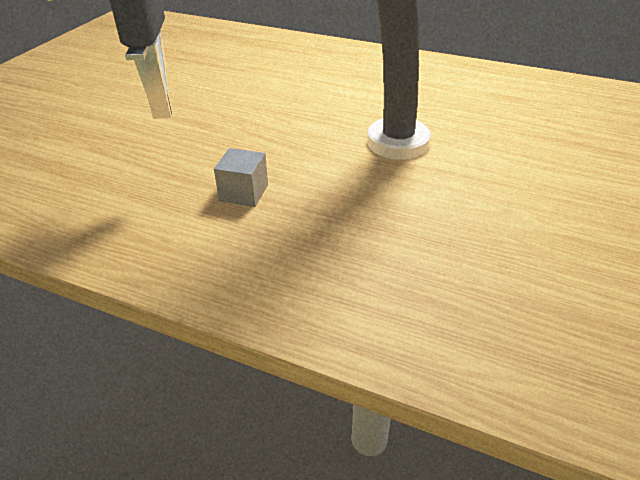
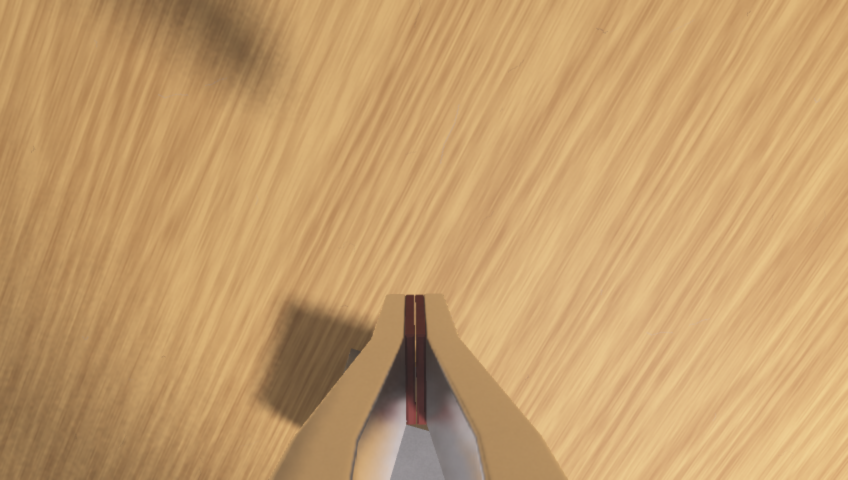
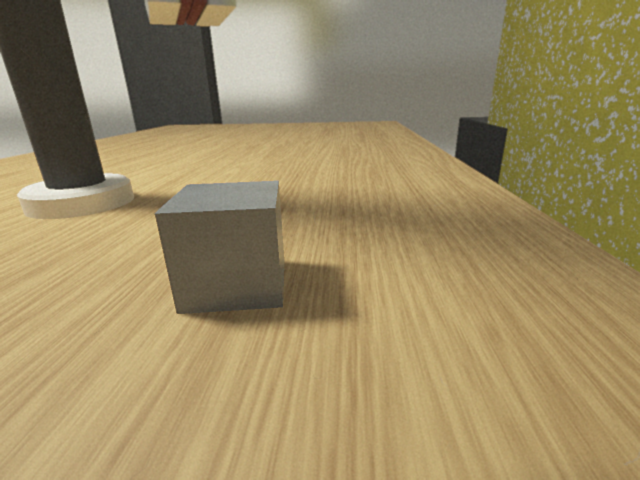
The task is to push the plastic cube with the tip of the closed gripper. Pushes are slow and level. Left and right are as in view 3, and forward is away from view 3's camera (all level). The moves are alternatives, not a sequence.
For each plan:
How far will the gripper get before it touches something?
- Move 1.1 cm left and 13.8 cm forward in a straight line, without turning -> All the way
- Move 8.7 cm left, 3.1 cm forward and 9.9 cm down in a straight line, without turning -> All the way
